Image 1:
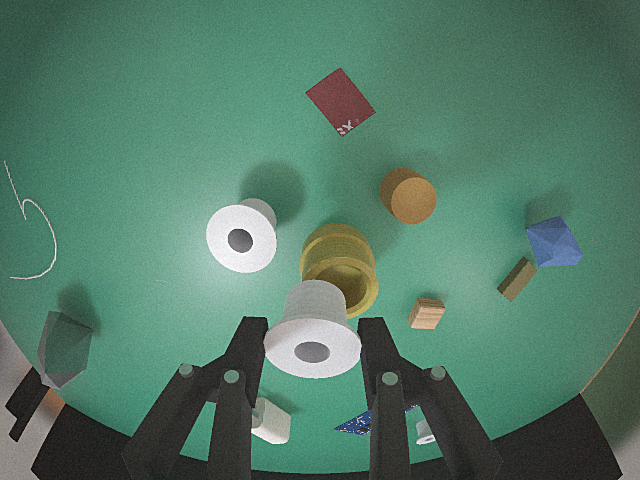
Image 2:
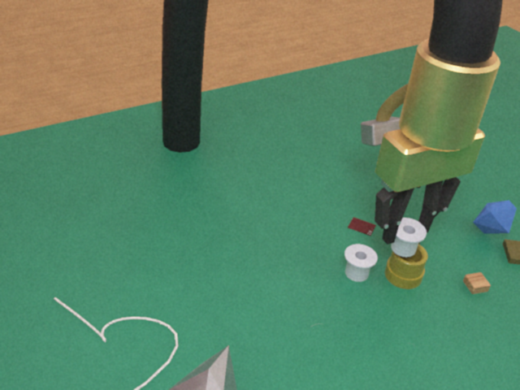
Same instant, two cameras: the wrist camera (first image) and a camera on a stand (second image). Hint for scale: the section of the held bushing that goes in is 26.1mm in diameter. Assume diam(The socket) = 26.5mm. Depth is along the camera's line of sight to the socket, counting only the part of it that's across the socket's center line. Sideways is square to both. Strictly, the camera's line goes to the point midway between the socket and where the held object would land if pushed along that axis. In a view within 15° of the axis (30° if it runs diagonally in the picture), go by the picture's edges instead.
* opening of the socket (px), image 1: [339, 291]
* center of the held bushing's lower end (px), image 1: [315, 303]
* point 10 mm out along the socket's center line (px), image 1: [341, 305]
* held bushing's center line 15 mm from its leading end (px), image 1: [313, 328]
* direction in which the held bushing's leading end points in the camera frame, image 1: [0.03, -0.45, 0.89]
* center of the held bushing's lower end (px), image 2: [403, 247]
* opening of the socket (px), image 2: [410, 252]
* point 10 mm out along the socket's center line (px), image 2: [412, 245]
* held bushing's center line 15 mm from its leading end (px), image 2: [406, 237]
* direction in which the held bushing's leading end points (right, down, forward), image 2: [-0.06, 0.76, 0.65]
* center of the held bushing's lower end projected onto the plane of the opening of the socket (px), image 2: [401, 254]
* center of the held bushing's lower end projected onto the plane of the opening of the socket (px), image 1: [315, 290]

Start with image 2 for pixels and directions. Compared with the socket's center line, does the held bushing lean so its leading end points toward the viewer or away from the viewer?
away

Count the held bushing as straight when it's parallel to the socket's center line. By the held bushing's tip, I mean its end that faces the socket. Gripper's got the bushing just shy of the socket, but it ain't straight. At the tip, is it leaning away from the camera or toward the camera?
Away

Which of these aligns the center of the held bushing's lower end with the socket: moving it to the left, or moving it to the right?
right

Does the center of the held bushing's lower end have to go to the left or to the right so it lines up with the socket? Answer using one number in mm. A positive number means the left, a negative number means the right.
-8.2

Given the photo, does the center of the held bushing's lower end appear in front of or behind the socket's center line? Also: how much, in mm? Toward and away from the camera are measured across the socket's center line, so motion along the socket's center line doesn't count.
in front, 7.7 mm

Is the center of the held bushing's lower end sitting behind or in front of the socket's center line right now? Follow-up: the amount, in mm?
in front, 7.7 mm
